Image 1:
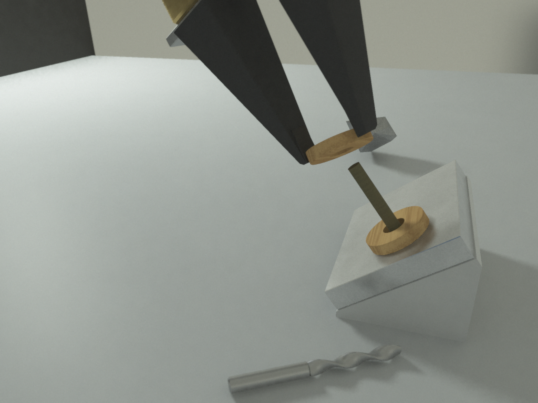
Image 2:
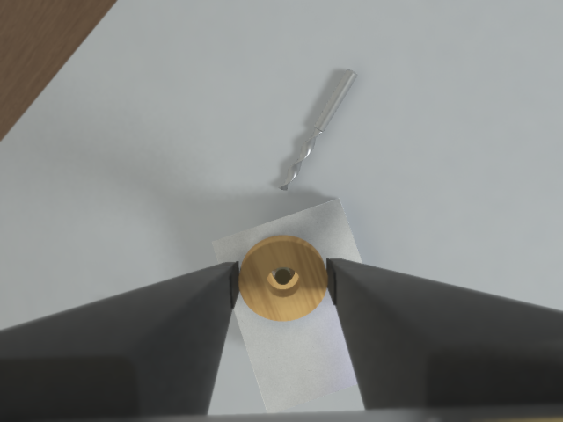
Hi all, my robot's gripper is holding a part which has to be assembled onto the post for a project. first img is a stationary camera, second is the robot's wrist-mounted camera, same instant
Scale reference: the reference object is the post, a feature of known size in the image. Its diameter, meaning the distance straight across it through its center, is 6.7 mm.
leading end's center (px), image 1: (341, 152)
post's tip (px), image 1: (353, 165)
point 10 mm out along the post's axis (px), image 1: (342, 149)
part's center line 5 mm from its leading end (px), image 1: (338, 142)
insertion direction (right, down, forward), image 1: [0.58, 0.80, 0.18]
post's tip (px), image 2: (282, 276)
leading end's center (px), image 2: (282, 274)
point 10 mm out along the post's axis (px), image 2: (282, 279)
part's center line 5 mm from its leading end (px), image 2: (283, 280)
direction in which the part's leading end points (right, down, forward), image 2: [-0.03, -0.28, 0.96]
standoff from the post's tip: 9.5 mm
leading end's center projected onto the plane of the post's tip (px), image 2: (282, 272)
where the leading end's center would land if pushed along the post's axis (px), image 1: (352, 167)

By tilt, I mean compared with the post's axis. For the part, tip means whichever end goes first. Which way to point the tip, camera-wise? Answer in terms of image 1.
Away from the camera.

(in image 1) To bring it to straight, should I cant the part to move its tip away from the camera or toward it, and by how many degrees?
Tip away from the camera, 18°

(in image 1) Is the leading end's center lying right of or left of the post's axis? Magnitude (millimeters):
1.0 mm left

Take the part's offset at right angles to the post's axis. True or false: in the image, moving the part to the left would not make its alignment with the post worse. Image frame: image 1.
False

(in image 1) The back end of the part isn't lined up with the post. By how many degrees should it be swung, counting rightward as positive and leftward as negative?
-12°

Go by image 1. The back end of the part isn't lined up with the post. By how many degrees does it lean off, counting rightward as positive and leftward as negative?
+12°

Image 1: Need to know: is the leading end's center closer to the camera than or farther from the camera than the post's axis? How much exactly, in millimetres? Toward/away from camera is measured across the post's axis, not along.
1.3 mm closer

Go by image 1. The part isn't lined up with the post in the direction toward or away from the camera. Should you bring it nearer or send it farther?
Farther
